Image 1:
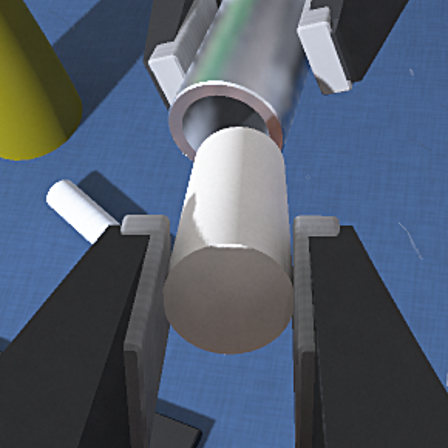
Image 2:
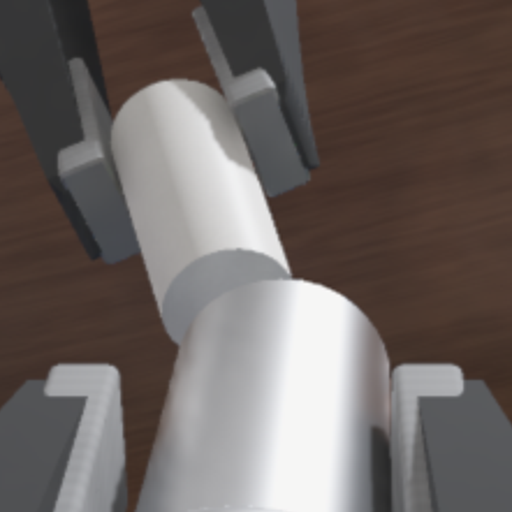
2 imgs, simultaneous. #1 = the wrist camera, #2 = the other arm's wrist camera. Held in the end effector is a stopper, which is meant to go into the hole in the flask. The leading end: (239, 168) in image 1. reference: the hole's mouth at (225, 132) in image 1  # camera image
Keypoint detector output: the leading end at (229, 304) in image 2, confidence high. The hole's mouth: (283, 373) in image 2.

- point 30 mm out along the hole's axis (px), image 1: (180, 242)
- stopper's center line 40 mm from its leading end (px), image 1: (228, 299)
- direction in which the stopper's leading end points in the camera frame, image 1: [0.00, -0.42, 0.91]
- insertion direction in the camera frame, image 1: [0.21, -0.62, 0.75]
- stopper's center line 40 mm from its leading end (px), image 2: (175, 138)
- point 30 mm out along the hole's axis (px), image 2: (297, 257)
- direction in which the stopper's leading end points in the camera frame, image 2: [0.24, 0.56, -0.79]
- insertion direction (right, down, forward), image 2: [-0.04, 0.42, -0.90]
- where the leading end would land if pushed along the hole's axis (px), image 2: (217, 361)
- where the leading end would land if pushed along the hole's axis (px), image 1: (257, 121)
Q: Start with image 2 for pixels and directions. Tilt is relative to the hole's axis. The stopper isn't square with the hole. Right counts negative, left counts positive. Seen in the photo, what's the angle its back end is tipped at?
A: 18°
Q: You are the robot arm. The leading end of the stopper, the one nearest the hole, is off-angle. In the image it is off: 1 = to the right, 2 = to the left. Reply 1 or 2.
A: 1
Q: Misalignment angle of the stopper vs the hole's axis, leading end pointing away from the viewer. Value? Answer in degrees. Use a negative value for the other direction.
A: 7
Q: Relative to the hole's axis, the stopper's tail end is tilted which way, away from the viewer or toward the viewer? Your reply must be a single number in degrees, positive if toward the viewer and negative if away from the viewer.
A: 7
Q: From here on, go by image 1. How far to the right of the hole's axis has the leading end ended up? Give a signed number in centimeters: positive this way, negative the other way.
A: 0.48
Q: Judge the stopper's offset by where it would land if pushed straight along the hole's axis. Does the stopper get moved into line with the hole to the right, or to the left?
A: left
